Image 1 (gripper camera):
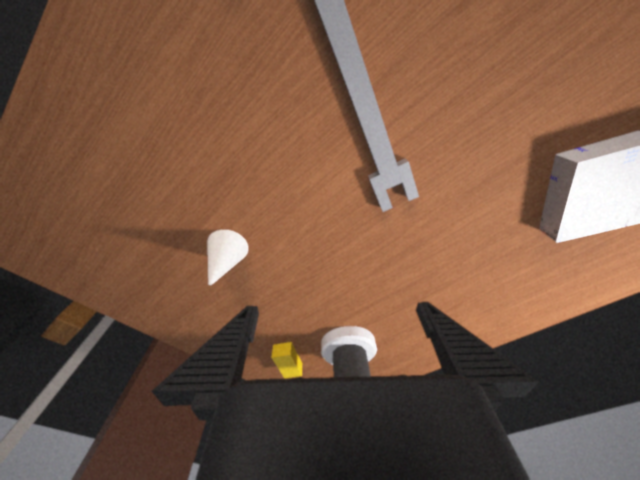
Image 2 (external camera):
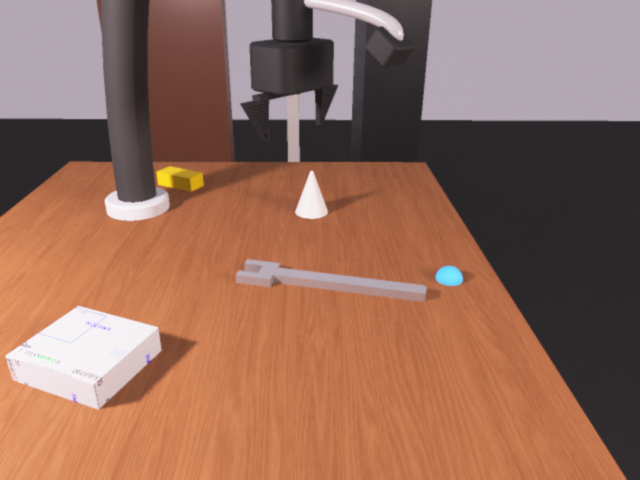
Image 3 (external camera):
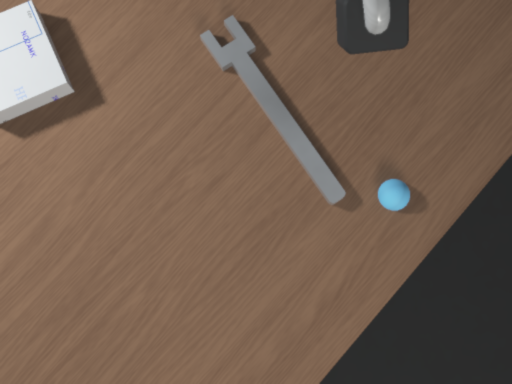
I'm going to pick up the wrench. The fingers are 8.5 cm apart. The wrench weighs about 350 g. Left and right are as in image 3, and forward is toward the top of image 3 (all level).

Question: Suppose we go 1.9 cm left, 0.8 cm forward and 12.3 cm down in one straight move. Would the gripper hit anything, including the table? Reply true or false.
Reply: false
